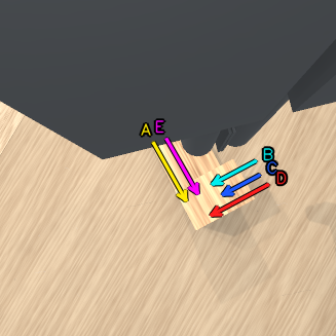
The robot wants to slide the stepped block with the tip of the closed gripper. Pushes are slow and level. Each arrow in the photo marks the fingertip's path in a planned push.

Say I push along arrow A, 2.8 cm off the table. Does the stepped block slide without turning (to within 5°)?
No
